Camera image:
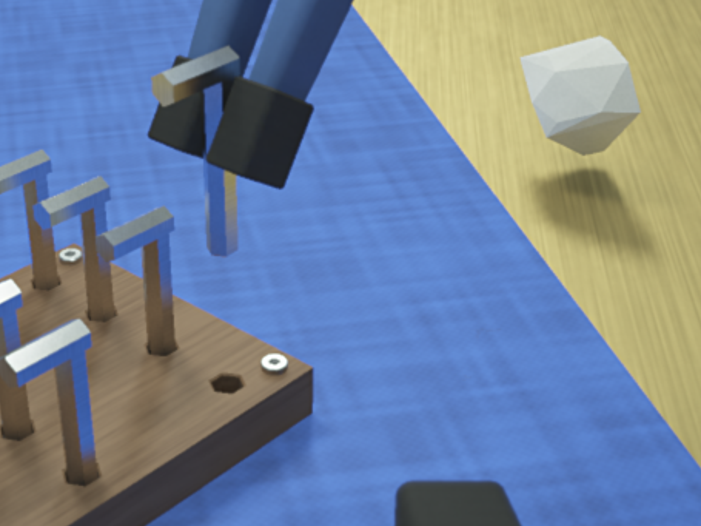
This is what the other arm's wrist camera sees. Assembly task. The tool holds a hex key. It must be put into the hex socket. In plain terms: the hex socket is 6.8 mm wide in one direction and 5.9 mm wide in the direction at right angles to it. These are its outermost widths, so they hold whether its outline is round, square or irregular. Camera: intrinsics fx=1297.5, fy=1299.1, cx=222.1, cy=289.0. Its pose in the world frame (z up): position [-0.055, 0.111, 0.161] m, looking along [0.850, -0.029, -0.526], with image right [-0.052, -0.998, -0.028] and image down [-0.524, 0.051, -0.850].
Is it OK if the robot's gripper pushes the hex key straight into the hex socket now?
Yes. It's lined up and straight, so guide it straight in.

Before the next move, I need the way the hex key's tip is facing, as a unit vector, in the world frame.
[0.00, 0.00, -1.00]

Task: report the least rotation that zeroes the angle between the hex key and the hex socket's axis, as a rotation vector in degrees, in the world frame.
[0, 0, 0]
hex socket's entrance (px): (227, 383)
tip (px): (222, 250)
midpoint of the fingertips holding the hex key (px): (213, 163)
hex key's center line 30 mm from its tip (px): (217, 98)
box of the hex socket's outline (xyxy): [210, 373, 243, 392]
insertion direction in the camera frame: [0.03, 0.85, 0.53]
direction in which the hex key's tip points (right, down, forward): [0.03, 0.85, 0.53]
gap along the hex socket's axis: 30.1 mm
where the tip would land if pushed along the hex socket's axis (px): (226, 383)
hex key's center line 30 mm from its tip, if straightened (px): (217, 98)
